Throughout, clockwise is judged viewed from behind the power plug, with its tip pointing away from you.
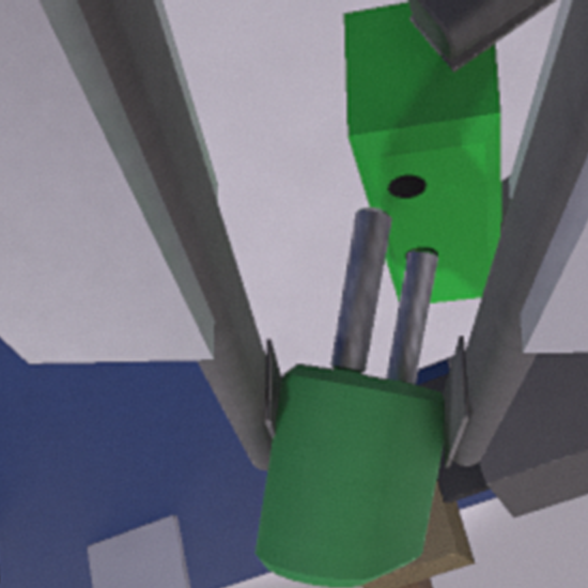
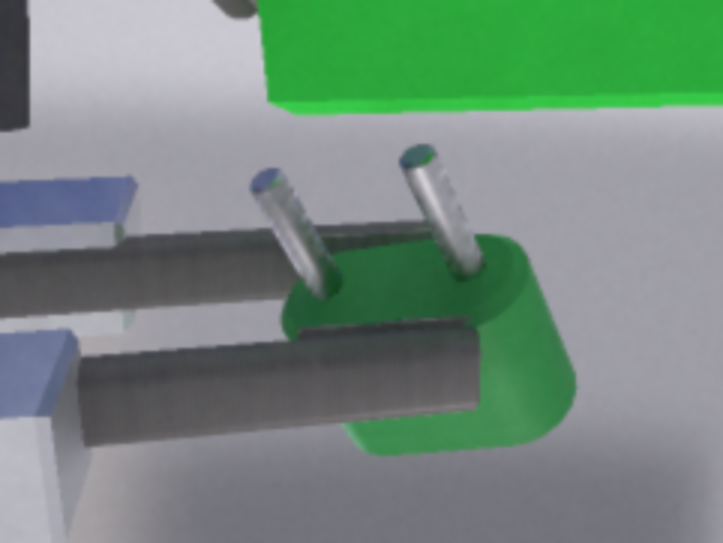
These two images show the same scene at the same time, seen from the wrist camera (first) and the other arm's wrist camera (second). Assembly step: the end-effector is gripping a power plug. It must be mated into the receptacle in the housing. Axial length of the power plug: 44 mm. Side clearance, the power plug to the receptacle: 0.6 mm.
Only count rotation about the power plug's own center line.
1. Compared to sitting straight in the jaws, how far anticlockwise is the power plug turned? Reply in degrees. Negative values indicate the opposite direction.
23.1

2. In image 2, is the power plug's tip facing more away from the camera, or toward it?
toward
